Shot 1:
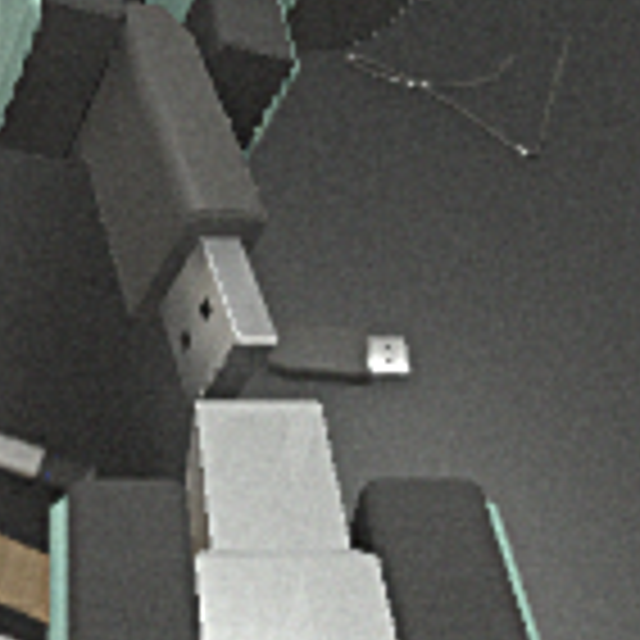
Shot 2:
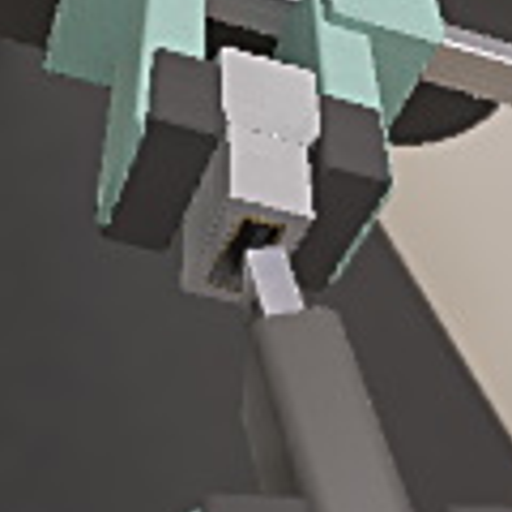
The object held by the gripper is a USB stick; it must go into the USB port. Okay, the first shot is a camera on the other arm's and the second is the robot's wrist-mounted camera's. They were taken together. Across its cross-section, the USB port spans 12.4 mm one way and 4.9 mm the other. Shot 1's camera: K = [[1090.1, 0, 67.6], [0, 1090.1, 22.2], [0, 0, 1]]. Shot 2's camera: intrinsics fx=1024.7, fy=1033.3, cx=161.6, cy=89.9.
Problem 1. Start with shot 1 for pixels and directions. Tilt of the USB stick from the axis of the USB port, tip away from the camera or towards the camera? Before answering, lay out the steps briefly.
Tip at [233, 377]
30 mm back along its center line: [153, 143]
If it were straight, that would be at [202, 155]
The difference has a component of 22.1 px towards the camera
At about 6.23 px/mm, that's 22.1 / 6.23 = 3.5 mm
Its back end leans asin(3.5 / 30) = 7° that way, so its tip points away from the camera
=> away
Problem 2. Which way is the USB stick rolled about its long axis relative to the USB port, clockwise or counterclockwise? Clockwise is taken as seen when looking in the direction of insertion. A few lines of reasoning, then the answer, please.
Across its tip, its midline runs from [212, 377] to [254, 377]
Matched to the USB port, that would run from [210, 381] to [256, 373]
So it's rolled about 17° counterclockwise
=> counterclockwise
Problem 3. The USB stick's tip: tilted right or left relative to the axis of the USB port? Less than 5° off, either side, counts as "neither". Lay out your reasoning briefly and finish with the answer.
Tip at [233, 377]
30 mm back along its center line: [153, 143]
If it were straight, that would be at [202, 155]
The difference has a component of 46.1 px left
At about 8.66 px/mm, that's 46.1 / 8.66 = 5.3 mm
Its back end leans asin(5.3 / 30) = 10° that way, so its tip points right
=> right
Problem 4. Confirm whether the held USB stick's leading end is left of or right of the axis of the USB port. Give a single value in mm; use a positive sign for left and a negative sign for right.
0.2
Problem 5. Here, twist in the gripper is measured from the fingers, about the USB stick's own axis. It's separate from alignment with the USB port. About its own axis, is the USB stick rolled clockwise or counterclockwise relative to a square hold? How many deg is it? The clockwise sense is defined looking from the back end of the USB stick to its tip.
0°
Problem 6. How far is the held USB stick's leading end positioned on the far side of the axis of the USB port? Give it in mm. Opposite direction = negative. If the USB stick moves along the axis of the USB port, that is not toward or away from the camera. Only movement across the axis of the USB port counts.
-3.2
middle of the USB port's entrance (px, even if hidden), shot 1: [247, 458]
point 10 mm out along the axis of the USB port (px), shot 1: [234, 365]
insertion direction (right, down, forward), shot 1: [0.00, 0.61, -0.79]
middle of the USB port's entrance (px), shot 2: [244, 255]
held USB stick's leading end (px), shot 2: [260, 282]
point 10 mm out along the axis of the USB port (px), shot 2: [246, 319]
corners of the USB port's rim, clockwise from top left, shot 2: [243, 218], [281, 227], [245, 290], [210, 281]
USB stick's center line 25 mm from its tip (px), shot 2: [320, 470]
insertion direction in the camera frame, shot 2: [0.05, -0.63, 0.77]
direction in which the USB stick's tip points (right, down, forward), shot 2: [-0.17, -0.61, 0.78]
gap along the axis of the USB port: 6.5 mm
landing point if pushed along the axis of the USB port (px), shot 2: [259, 241]
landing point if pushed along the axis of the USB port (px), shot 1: [242, 440]
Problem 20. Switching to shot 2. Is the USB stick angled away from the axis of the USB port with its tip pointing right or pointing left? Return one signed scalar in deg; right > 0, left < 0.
-12
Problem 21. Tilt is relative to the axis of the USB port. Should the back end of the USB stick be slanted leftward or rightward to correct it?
It should be slanted leftward.
